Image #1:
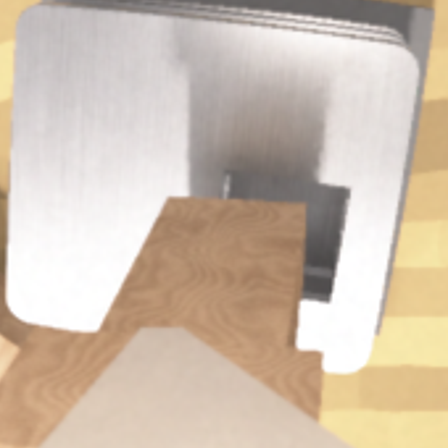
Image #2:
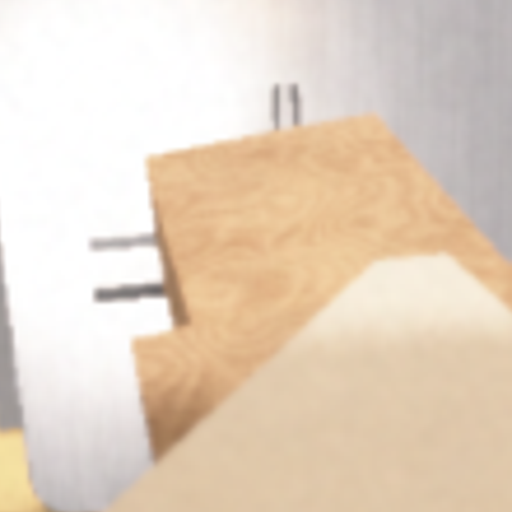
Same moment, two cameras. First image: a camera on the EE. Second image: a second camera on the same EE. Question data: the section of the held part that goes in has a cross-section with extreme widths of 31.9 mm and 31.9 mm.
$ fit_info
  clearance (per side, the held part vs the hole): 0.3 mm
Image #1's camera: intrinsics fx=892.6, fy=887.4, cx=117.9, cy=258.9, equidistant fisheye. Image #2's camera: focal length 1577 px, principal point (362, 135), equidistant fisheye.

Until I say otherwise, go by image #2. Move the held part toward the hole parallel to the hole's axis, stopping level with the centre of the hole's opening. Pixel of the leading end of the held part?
(252, 189)
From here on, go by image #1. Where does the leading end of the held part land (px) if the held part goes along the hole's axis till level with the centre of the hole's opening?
(244, 234)
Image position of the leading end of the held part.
(235, 262)
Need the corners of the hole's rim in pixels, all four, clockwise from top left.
(223, 169), (351, 187), (331, 305), (209, 286)
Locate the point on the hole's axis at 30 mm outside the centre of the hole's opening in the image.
(270, 283)
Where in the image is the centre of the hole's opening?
(279, 238)
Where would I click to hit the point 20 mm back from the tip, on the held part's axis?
(224, 301)
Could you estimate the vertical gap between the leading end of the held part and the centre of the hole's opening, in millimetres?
20.1
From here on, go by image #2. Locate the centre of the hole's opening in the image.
(192, 196)
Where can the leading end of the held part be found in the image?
(274, 244)
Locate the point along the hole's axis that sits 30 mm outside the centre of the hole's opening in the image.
(219, 282)
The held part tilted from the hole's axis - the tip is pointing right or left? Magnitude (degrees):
1° left
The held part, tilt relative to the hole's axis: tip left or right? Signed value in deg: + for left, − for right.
1
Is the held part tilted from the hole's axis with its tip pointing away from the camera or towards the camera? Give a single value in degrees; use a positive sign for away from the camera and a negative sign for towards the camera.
4
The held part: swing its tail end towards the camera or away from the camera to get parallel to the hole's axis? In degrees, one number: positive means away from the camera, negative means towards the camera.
4
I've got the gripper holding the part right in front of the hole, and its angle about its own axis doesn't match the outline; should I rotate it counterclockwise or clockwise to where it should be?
Rotate it 5° clockwise.
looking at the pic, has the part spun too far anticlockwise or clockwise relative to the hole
anticlockwise
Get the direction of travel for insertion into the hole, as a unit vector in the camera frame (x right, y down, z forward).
[-0.21, -0.33, 0.92]
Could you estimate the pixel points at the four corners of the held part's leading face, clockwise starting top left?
(140, 153), (374, 112), (400, 327), (178, 371)
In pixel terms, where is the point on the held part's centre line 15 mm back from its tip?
(294, 283)
